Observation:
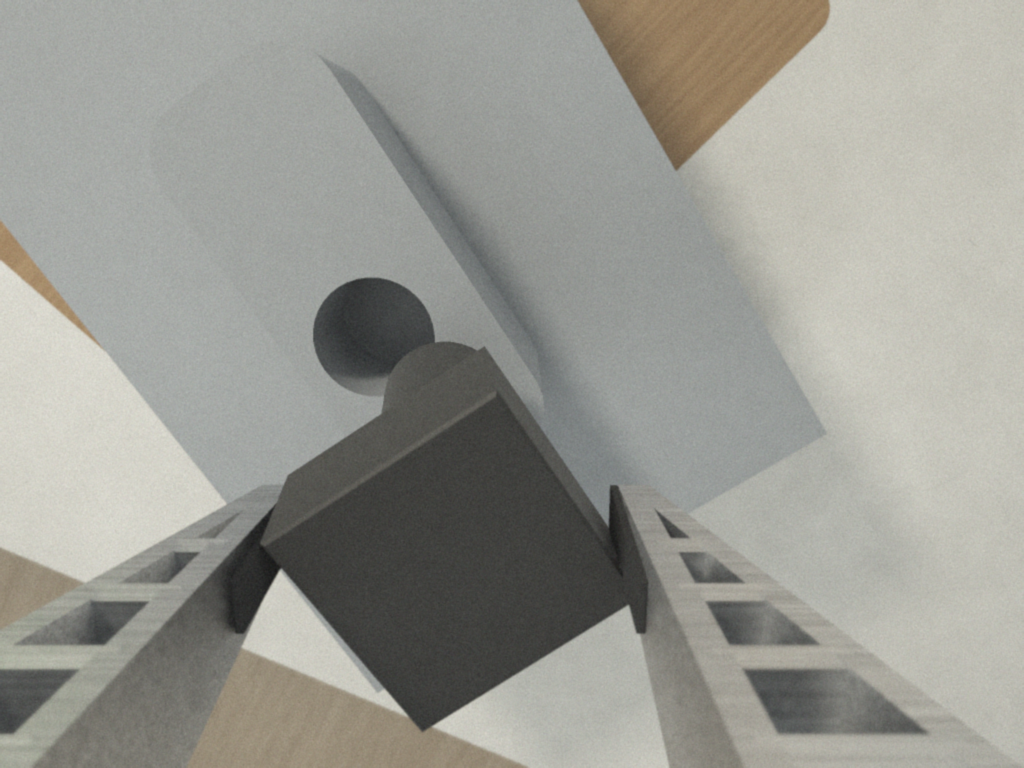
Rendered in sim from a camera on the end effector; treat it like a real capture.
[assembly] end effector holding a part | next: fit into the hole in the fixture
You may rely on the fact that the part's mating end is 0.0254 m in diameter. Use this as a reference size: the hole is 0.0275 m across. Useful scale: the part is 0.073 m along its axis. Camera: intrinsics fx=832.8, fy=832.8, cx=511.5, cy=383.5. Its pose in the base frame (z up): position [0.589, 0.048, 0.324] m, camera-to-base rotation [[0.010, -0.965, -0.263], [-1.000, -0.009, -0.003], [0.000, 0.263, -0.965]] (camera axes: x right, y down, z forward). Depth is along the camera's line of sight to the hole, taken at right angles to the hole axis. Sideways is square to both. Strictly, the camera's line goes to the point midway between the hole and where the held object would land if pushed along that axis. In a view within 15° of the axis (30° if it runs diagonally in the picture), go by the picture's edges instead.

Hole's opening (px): (373, 338)
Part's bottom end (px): (444, 400)
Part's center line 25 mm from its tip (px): (447, 441)
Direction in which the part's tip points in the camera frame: [-0.10, -0.29, 0.95]
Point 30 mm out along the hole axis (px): (348, 371)
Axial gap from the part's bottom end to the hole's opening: 15.2 mm
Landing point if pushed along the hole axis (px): (450, 381)

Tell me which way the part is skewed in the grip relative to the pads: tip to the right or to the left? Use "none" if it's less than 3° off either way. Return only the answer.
Left

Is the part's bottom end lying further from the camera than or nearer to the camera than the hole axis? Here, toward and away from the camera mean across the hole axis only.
Further

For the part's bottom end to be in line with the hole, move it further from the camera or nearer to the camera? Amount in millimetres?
1.3 mm nearer

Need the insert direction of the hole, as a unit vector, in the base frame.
[0.00, 0.00, -1.00]

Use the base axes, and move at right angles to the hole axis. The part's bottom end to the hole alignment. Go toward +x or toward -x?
+x

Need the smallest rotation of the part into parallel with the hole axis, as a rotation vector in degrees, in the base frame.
[-6, 1, 0]

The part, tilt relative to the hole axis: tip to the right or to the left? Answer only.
Left

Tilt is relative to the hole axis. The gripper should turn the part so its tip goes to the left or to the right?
So the tip goes to the right.

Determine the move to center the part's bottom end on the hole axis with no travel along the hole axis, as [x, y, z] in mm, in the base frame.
[9.9, 17.1, 0.0]
